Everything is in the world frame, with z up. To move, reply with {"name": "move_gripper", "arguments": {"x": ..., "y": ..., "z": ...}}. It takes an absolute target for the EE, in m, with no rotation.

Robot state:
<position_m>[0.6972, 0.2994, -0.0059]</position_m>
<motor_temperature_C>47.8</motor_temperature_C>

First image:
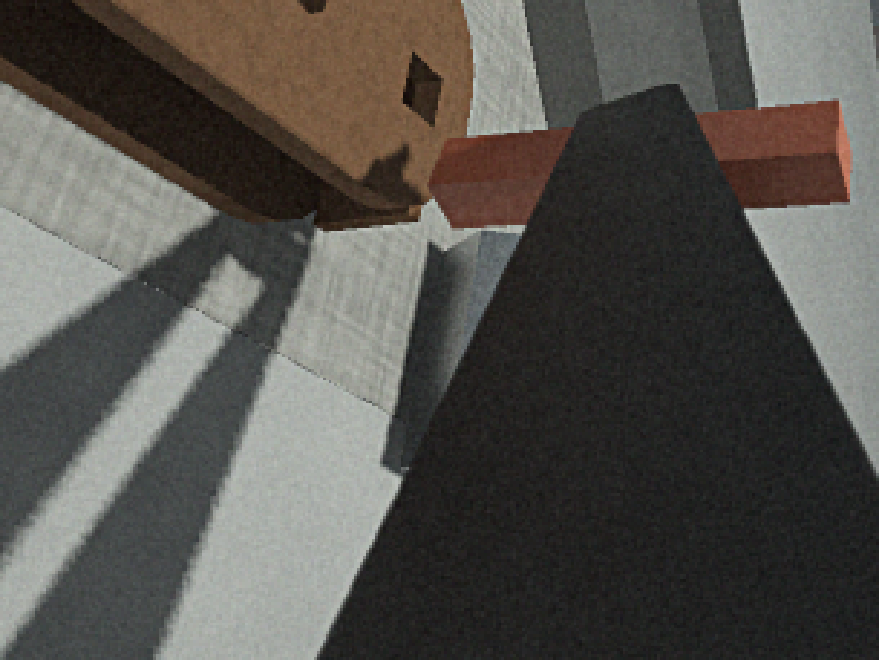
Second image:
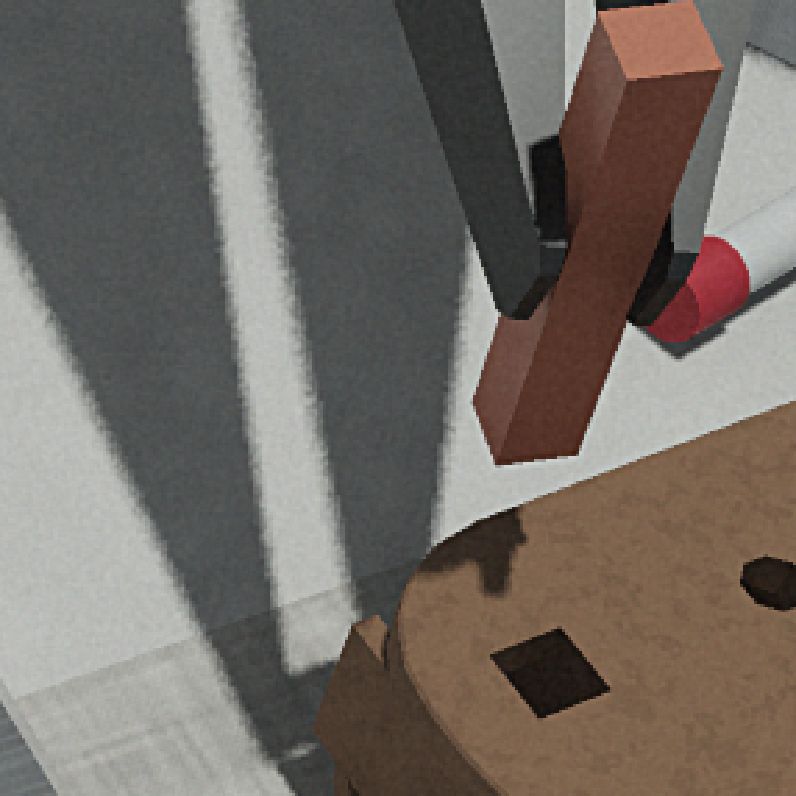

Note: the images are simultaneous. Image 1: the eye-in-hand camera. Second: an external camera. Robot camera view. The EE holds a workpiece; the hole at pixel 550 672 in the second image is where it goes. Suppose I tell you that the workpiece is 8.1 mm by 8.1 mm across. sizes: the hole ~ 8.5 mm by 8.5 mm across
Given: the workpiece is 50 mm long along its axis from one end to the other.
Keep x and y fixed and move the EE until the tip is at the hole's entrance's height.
{"name": "move_gripper", "arguments": {"x": 0.6972, "y": 0.2994, "z": -0.0179}}
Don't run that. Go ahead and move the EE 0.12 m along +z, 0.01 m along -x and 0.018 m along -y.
{"name": "move_gripper", "arguments": {"x": 0.6872, "y": 0.2814, "z": 0.1141}}
